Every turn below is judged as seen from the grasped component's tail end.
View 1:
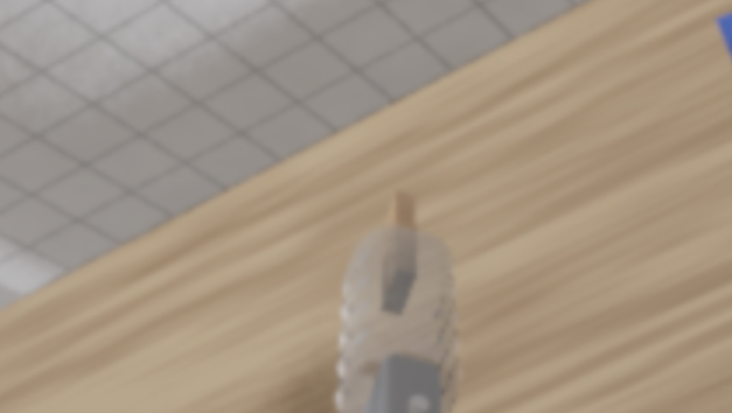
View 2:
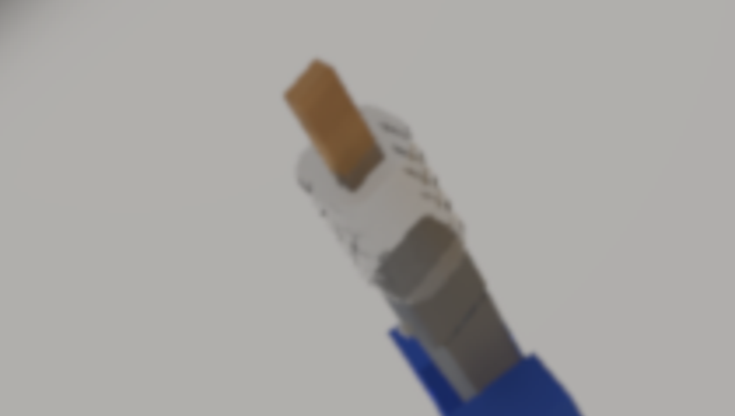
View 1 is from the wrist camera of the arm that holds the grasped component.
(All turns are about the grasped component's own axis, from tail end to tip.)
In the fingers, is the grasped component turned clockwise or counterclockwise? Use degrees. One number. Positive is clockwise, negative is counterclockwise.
17.2

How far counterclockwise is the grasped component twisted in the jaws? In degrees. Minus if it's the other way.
-17.2

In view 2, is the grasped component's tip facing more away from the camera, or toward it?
Toward
